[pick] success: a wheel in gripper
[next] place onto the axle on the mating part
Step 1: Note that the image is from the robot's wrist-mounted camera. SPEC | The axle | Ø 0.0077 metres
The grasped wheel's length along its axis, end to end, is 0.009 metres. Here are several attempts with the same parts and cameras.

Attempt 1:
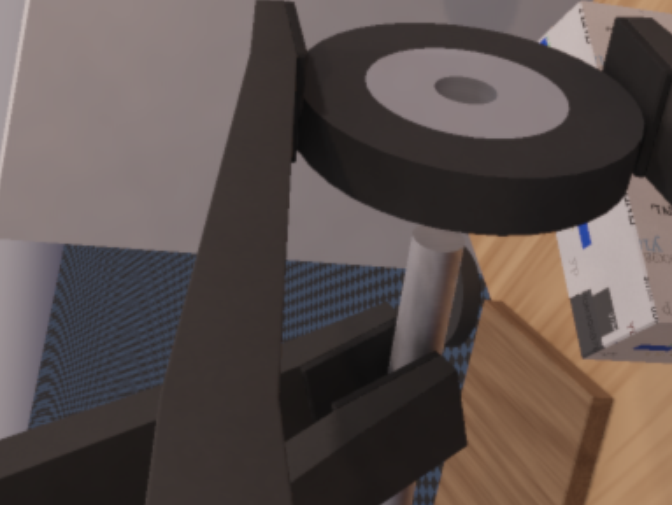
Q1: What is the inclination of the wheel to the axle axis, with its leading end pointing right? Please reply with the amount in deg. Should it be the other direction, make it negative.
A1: 0
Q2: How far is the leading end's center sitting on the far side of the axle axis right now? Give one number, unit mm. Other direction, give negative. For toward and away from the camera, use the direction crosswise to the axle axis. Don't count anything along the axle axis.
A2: 0.3

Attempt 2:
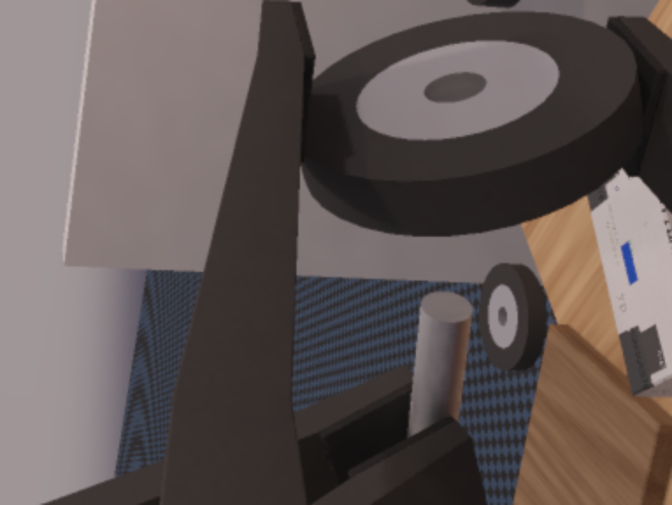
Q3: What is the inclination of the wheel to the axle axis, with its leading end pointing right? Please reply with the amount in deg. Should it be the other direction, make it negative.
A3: 16
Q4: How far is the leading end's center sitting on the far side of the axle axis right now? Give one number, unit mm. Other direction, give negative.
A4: 1.8

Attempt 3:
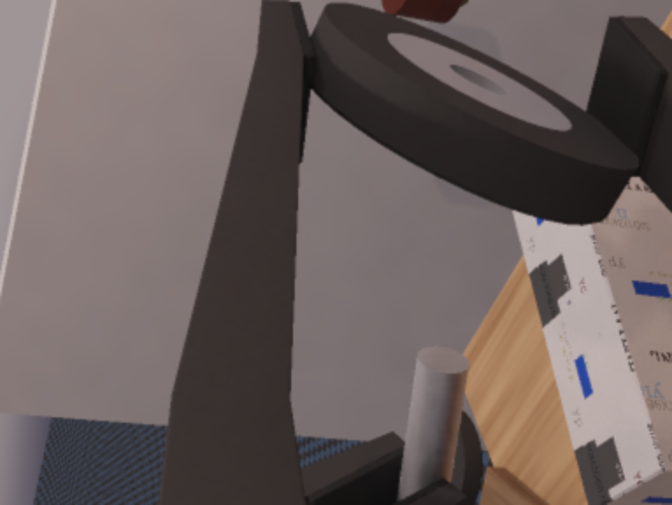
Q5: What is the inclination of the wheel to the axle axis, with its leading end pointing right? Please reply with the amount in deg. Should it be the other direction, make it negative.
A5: -20

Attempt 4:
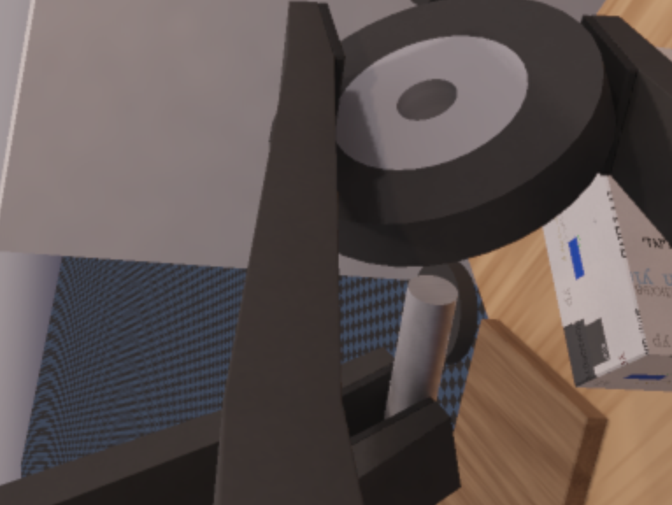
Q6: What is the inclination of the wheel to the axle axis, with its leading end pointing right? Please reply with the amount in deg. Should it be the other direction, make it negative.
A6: 23
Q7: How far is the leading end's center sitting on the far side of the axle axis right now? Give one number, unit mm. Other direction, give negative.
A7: -1.5

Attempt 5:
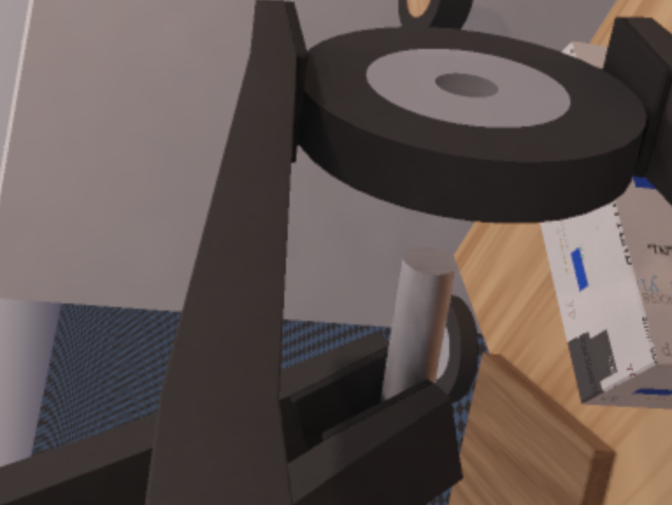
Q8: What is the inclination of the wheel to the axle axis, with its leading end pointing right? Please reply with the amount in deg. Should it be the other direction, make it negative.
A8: 0
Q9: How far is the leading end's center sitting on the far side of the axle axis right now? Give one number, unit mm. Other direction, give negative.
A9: 3.6

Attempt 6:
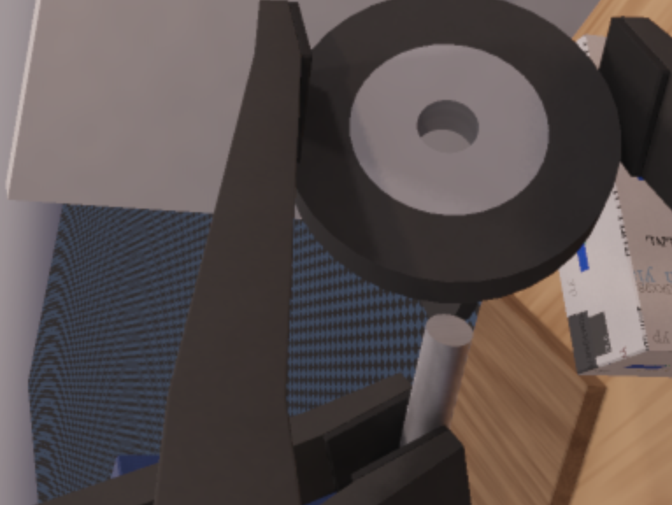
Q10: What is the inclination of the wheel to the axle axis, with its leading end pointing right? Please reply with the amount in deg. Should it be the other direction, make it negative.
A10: 1

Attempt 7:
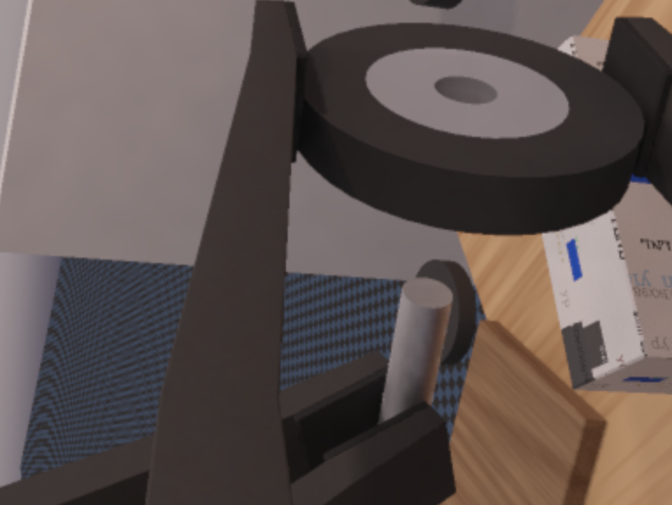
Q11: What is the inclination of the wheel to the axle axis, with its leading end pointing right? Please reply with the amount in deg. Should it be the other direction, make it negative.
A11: 0
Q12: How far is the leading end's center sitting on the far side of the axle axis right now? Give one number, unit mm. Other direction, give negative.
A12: 0.0

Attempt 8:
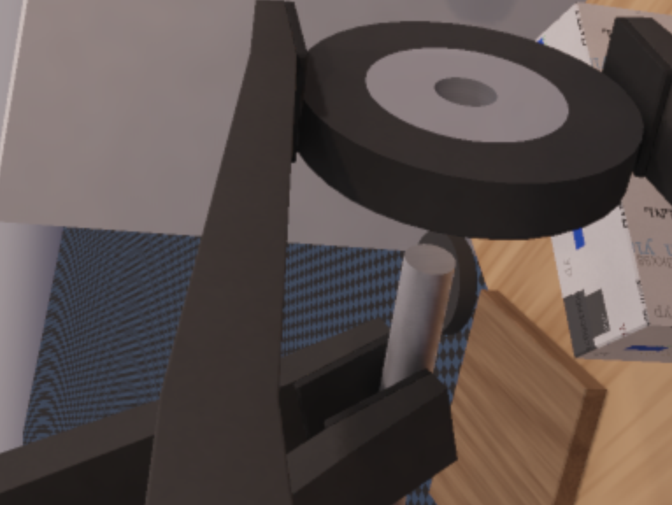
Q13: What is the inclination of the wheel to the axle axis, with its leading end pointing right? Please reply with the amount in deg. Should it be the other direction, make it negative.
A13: 0
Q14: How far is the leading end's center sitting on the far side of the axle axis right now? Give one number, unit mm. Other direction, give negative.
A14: 0.3
